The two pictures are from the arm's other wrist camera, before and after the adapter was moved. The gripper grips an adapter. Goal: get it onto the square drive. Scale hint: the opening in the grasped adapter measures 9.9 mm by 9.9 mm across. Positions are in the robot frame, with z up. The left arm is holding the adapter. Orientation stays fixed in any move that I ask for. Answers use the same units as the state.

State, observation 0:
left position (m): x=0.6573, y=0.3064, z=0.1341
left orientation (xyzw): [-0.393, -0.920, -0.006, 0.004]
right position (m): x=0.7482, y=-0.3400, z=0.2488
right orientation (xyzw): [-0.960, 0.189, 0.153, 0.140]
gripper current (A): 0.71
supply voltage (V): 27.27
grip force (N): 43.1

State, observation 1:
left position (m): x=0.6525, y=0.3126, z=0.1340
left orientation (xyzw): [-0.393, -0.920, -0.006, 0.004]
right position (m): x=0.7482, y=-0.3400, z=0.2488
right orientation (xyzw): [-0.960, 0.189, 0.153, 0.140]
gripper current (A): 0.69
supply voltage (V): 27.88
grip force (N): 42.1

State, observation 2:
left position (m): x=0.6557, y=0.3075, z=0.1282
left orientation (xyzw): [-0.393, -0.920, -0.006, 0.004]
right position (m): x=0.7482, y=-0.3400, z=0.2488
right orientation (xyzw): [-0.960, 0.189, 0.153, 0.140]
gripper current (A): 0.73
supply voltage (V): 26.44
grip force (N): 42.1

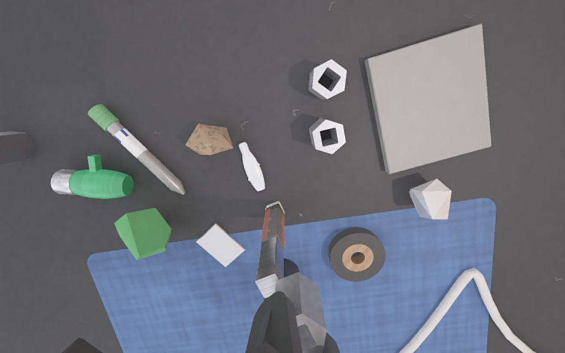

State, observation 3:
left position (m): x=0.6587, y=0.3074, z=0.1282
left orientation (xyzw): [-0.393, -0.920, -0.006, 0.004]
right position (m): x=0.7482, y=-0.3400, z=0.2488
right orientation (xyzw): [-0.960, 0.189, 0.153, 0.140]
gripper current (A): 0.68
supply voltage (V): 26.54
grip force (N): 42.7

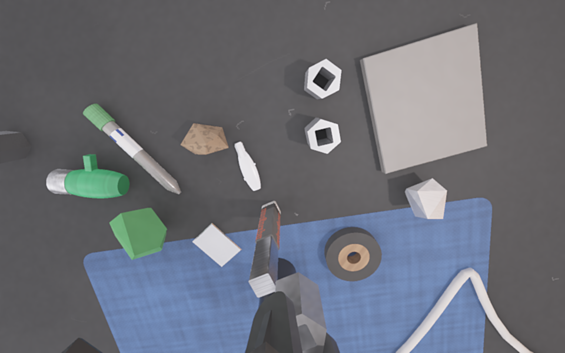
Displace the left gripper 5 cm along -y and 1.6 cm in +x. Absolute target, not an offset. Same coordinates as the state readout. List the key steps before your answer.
Now at x=0.6587, y=0.3074, z=0.1282
Move by x=0.0160, y=-0.0500, z=0.0000
x: 0.6587 + 0.0160 = 0.6747
y: 0.3074 - 0.0500 = 0.2574
z: 0.1282 + 0.0000 = 0.1282
So: x=0.6747, y=0.2574, z=0.1282
